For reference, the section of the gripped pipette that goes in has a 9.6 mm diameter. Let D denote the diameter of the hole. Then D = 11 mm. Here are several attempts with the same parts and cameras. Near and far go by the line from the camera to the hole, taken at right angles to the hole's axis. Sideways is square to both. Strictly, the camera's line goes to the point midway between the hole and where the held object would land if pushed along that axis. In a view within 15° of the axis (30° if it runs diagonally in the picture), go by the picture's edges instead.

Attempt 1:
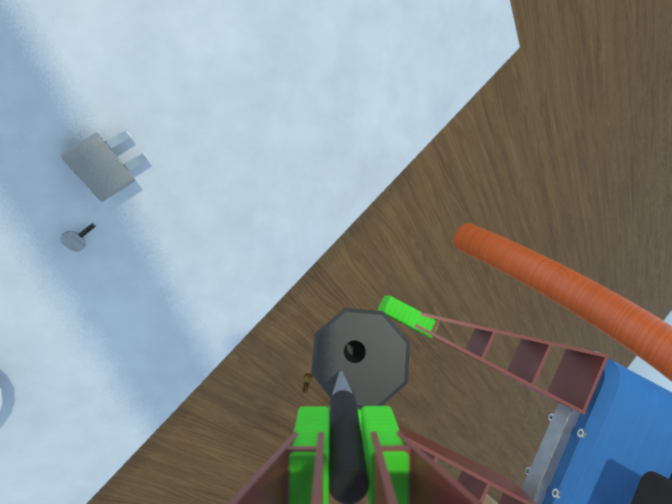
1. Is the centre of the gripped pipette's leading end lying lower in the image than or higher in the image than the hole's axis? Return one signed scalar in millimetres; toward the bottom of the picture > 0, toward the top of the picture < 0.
10
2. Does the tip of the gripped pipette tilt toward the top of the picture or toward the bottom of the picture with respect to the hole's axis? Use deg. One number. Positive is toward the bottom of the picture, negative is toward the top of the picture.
-10
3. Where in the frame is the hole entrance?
(354,351)

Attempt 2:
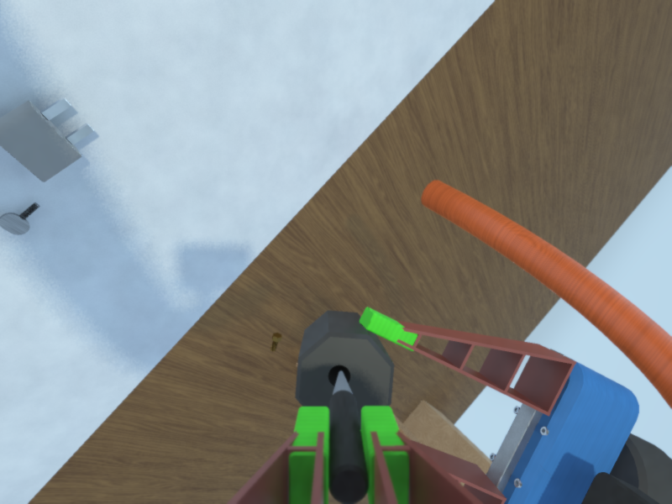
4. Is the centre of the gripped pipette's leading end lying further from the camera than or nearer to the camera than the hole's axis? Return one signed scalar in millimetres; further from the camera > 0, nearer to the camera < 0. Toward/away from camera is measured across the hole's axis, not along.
-2
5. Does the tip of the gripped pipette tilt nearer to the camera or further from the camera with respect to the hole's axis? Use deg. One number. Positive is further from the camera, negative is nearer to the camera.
0
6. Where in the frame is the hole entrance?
(339,376)

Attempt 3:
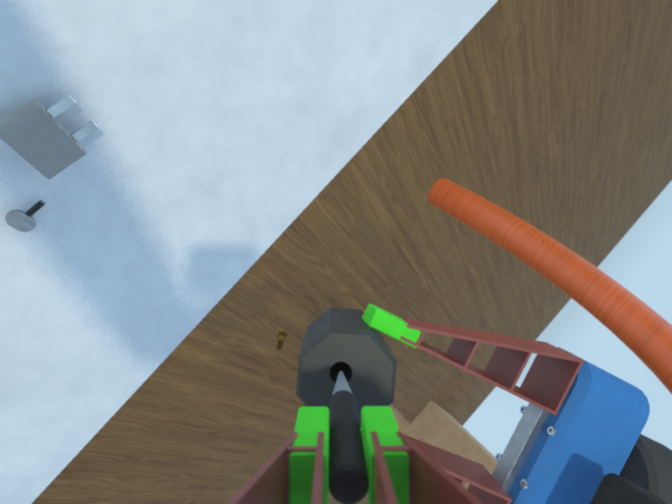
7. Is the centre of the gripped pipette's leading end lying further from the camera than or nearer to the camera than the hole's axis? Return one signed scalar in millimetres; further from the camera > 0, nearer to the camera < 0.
0
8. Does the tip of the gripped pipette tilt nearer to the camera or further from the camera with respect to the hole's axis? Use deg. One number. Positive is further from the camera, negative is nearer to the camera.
0
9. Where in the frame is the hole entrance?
(340,372)

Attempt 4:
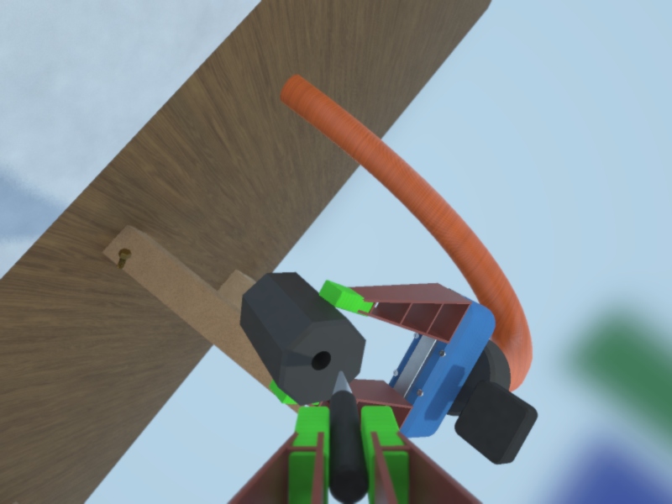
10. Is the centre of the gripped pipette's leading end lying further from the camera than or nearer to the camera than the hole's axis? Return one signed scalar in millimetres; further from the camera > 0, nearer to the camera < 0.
3
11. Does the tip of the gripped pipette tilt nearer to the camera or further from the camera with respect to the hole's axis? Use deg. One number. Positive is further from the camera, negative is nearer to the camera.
32
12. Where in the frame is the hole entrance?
(321,360)

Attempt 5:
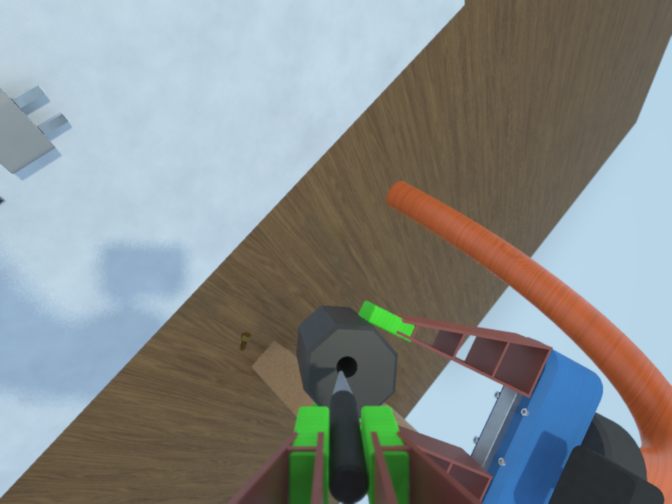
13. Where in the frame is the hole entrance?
(346,367)

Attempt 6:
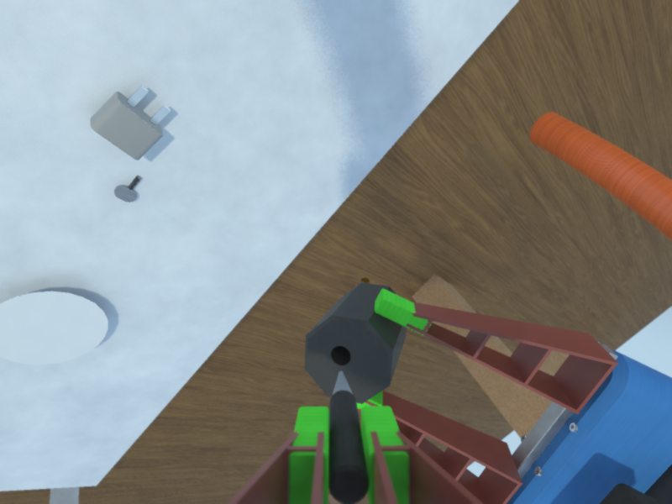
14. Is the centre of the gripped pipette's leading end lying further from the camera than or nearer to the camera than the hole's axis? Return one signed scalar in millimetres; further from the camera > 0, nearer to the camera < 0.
-3
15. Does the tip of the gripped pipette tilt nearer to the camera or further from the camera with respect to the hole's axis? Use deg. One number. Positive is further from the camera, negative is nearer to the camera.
18
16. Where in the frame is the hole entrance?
(340,355)

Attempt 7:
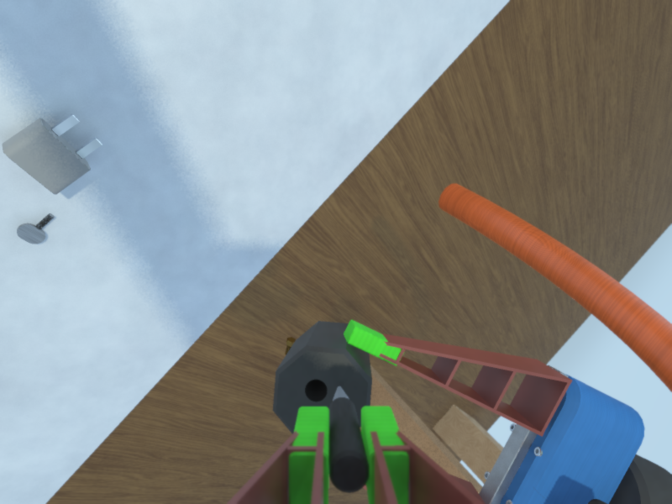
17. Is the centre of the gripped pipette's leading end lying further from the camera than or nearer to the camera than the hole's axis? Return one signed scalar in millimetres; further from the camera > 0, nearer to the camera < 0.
-4
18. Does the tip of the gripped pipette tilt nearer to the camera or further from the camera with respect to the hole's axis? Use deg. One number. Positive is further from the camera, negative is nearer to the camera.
7
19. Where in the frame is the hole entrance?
(316,390)

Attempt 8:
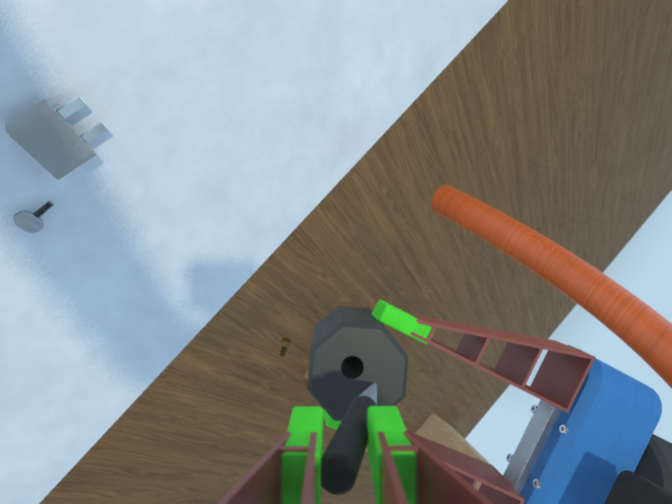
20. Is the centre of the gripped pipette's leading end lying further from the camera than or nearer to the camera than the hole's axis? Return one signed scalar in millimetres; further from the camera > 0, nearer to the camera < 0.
11
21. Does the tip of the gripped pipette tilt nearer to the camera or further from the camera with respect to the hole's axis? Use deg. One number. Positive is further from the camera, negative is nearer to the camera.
6
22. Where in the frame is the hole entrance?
(352,367)
